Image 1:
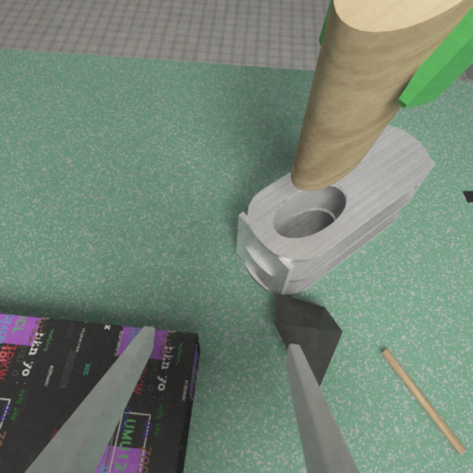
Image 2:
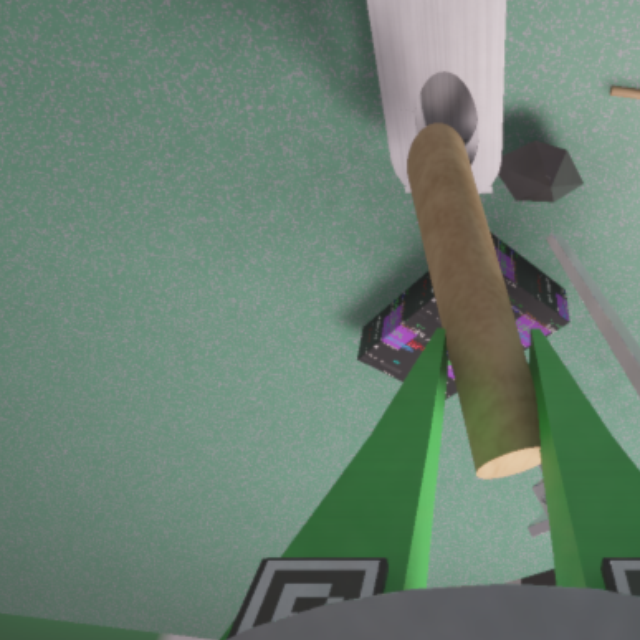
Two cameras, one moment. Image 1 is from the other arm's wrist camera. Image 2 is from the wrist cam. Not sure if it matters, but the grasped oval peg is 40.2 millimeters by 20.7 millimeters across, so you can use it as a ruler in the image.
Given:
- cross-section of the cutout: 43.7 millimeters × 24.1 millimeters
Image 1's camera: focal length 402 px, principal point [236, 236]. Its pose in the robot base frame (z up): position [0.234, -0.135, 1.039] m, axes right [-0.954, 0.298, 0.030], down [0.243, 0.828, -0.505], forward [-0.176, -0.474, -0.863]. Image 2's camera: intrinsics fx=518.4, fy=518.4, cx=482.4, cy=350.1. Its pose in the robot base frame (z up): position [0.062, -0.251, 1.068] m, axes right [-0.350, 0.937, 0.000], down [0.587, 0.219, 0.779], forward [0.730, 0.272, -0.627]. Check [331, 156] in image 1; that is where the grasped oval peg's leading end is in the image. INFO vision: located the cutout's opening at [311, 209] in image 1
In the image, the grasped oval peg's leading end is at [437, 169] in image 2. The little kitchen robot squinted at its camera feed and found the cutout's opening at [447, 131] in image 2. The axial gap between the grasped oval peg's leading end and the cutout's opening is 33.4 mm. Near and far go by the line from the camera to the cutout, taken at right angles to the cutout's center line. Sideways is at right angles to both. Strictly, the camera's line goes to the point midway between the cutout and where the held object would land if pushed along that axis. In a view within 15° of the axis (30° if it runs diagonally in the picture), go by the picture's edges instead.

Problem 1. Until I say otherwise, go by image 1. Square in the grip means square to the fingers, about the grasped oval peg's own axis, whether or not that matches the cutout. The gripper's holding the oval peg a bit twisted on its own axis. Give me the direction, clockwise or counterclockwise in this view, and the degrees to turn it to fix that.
Counterclockwise, 2°
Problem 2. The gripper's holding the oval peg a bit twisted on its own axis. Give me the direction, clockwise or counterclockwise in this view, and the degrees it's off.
Clockwise, 2°
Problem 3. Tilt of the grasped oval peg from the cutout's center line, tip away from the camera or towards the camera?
away
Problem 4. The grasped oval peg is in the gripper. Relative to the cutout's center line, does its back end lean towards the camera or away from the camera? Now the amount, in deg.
towards, 22°
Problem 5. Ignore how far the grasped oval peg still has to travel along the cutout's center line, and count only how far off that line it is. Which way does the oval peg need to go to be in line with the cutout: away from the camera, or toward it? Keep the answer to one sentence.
It needs to go toward the camera.
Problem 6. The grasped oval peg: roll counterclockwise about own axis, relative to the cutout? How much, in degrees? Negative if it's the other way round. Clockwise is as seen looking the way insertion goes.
0
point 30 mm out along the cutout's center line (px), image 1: [324, 168]
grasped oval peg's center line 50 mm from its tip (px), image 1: [360, 96]
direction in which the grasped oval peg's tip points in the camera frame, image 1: [0.06, 0.16, 0.99]
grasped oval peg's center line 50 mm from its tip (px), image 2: [471, 300]
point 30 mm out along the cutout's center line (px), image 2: [443, 175]
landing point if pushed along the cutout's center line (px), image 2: [442, 120]
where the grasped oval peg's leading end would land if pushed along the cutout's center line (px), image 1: [315, 202]
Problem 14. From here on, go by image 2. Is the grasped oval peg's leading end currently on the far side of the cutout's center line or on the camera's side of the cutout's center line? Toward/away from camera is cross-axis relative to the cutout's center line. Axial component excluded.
camera's side
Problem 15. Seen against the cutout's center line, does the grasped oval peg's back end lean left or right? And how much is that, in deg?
right, 16°
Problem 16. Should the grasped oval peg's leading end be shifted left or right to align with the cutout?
right
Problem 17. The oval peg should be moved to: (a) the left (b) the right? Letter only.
b
